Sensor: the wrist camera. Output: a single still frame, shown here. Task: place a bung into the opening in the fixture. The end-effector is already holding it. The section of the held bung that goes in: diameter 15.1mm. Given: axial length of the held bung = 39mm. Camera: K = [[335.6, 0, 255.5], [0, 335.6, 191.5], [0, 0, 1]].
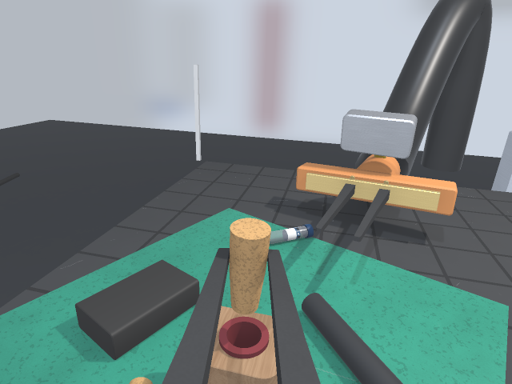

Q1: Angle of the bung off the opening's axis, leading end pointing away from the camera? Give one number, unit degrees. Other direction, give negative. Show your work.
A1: If it were straight, the bung would be seen about 50° from end-on
It's seen about 47° from end-on
Its top leans 50 - 47 = 3° nearer to the camera, so its leading end points further from the camera
=> 3

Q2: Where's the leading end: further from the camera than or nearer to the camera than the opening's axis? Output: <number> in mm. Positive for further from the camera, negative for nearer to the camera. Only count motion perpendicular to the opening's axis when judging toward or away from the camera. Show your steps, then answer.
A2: Leading end at (244, 304), opening at (244, 334)
Gap along the axis ≈ 17.0 mm
Pushed straight in, it lands at (243, 334)
Its miss has a component of 0.6 px nearer to the camera
Scale that way ≈ 1.66 px/mm
Offset = 0.6 / 1.66 = 0.4 mm
=> -0.4
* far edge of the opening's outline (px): (244, 321)
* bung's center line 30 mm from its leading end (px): (249, 247)
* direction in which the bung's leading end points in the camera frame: [-0.07, 0.91, 0.42]
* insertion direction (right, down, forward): [-0.03, 0.93, 0.36]
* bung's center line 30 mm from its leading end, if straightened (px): (246, 244)
